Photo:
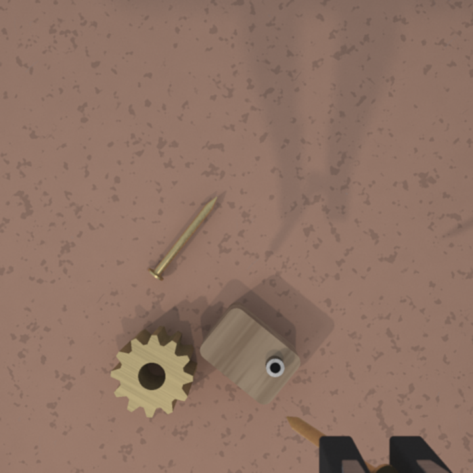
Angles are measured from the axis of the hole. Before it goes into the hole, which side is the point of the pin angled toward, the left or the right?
It's angled toward the left.
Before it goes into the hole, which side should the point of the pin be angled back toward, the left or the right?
It should be angled back toward the right.
